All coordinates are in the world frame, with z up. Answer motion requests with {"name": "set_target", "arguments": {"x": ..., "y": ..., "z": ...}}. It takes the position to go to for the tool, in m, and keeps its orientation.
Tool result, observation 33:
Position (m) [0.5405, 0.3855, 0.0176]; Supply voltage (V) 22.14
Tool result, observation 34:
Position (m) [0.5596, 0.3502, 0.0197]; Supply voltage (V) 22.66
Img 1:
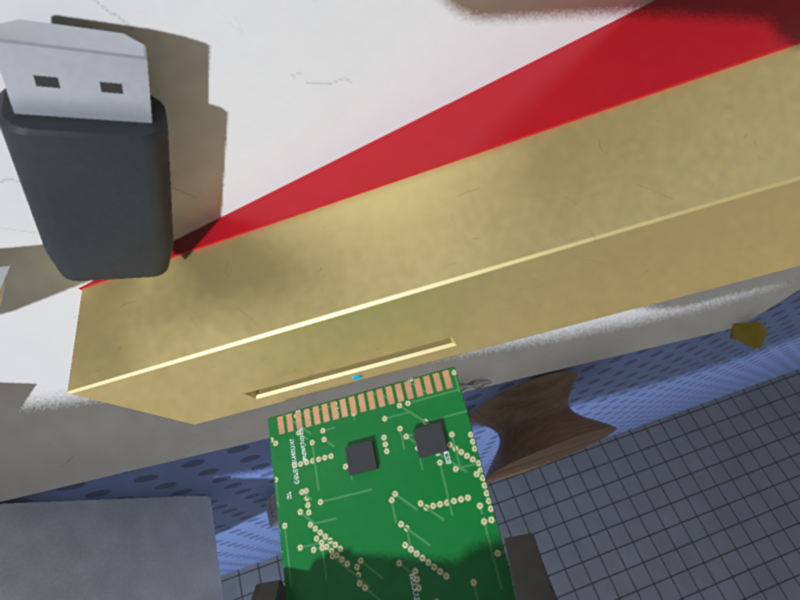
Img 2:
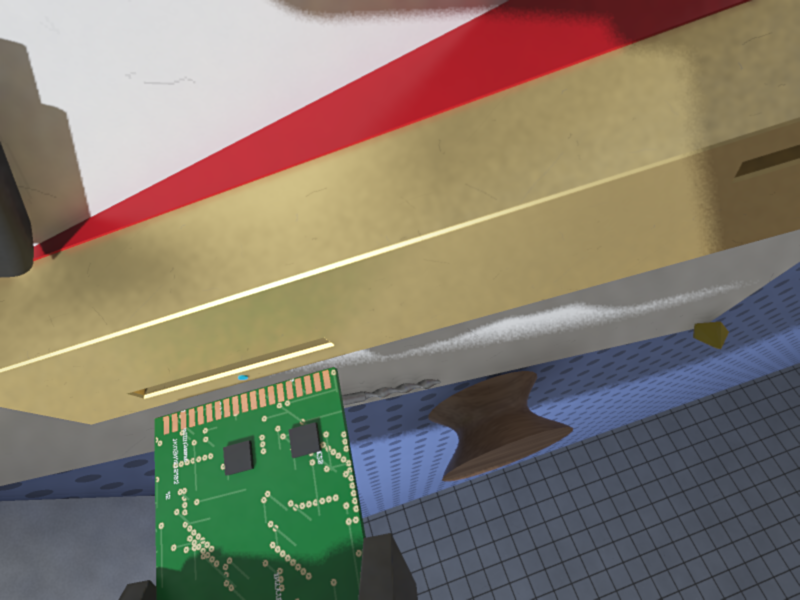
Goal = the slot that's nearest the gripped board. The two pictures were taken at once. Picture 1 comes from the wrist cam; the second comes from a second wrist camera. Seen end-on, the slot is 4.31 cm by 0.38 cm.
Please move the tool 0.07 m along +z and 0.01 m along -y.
{"name": "set_target", "arguments": {"x": 0.5596, "y": 0.3402, "z": 0.0897}}
